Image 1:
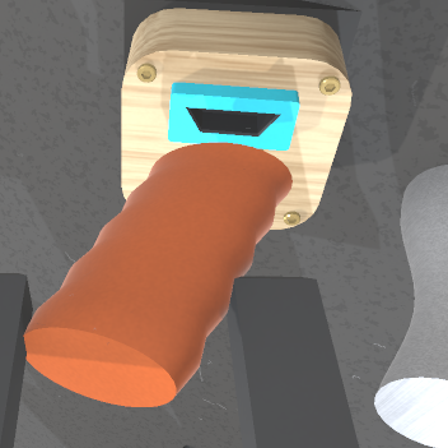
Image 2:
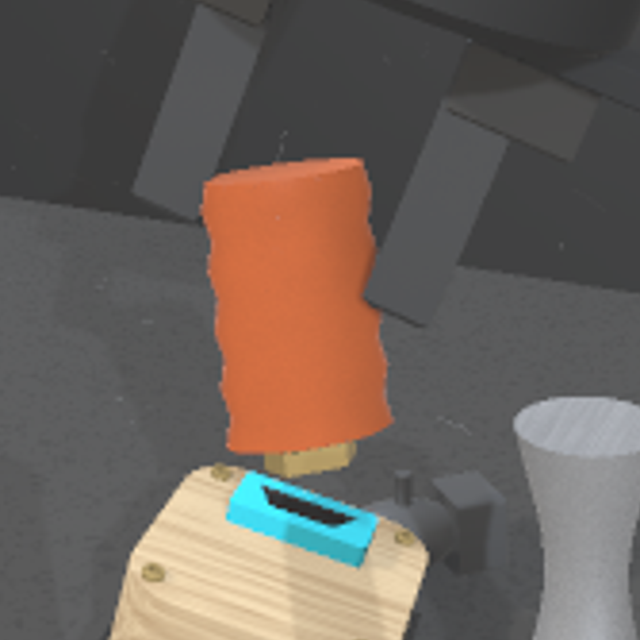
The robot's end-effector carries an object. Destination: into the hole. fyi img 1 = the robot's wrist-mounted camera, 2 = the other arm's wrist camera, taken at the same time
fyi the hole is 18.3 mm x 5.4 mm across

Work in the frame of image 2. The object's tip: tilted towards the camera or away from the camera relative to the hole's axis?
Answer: Towards
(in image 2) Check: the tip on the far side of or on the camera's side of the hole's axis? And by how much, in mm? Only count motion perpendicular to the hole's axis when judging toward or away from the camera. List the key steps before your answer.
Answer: Image 2: tip at (314, 467), hole at (305, 508)
Image 1: tip at (228, 161), hole at (231, 122)
Let g be the gap along the axis, d the offset away from image 2's camera, and s the offset to the right in image 2
s ≈ -0.5 mm
In image 2 it looks 7.5 mm out along the axis: 0.87 g + 0.49 d = 7.5
In image 1 it looks 7.9 mm out along the axis: 0.61 g - 0.8 d + 0.01 s = 7.9
Solving: g = 9.9 mm, d = -2.3 mm
=> Camera's side, 2.3 mm
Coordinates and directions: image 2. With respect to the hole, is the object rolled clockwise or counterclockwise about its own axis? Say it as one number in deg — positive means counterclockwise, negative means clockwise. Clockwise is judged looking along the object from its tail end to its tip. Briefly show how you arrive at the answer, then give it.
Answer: Across its tip, its midline runs from (272, 475) to (356, 459)
Matched to the hole, that would run from (272, 468) to (356, 467)
So it's rolled about 27° counterclockwise
=> 27
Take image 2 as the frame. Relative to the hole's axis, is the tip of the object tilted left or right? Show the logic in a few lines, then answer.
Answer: Tip at (314, 467)
50 mm back along its center line: (287, 200)
If it were straight, that would be at (384, 217)
The difference has a component of 98.9 px left
At about 5.64 px/mm, that's 98.9 / 5.64 = 17.5 mm
Its tail end leans asin(17.5 / 50) = 20° that way, so its tip points right
=> Right
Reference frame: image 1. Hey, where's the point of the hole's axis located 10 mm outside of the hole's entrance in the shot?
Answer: (230, 153)
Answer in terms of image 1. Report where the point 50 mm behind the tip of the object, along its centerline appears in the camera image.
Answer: (109, 340)
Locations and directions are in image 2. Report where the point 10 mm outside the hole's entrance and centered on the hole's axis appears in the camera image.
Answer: (318, 462)
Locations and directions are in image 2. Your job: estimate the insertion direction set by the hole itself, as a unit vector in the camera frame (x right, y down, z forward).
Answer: [-0.25, 0.93, 0.26]
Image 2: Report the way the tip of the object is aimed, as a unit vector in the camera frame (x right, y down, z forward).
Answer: [0.09, 0.98, 0.15]
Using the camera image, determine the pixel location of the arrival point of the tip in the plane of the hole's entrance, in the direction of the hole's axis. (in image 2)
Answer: (301, 514)
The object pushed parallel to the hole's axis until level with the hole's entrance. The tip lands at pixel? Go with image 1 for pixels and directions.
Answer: (228, 131)
